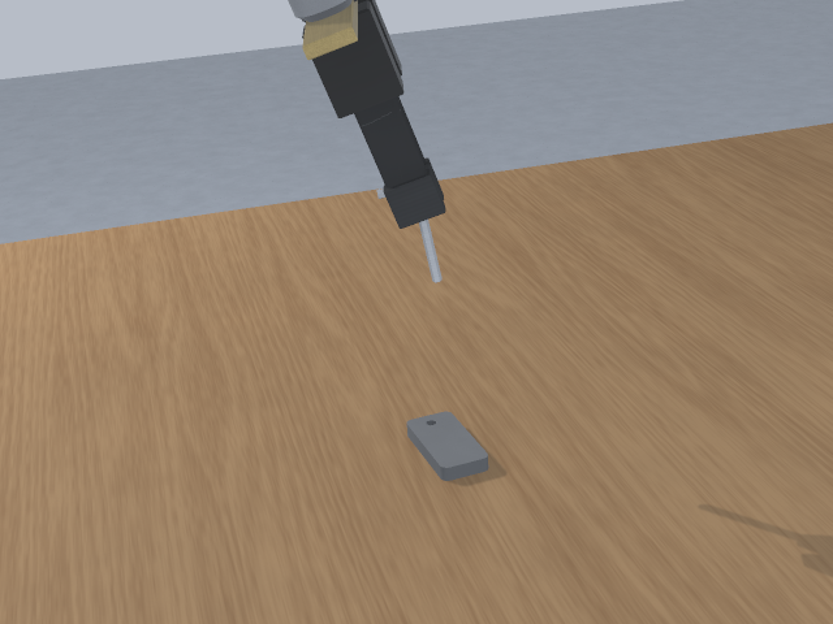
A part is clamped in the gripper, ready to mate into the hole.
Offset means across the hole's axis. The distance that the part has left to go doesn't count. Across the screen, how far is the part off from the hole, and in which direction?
8 mm to the right
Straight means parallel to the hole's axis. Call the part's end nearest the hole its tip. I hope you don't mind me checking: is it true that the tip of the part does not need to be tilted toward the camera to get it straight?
No
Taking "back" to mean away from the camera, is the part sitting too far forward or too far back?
too far forward
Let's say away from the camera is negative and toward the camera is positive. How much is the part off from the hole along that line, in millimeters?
+8 mm
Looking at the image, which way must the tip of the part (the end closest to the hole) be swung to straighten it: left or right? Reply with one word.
left
